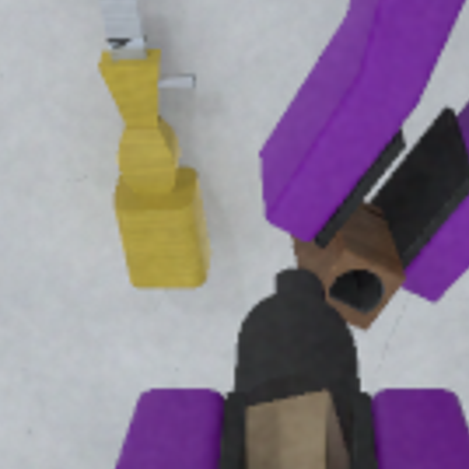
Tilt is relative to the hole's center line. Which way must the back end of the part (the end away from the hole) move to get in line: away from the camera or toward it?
Away from the camera
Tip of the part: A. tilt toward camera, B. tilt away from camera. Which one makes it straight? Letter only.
A
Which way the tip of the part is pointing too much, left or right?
It points too much to the right.
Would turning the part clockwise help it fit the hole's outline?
No.
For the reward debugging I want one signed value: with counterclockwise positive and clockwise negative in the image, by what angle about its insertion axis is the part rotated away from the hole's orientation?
-44°
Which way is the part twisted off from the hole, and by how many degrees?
Clockwise, 44°
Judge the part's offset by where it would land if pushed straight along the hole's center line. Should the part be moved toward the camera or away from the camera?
away from the camera
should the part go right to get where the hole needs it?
yes
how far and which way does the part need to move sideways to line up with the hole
8 mm right
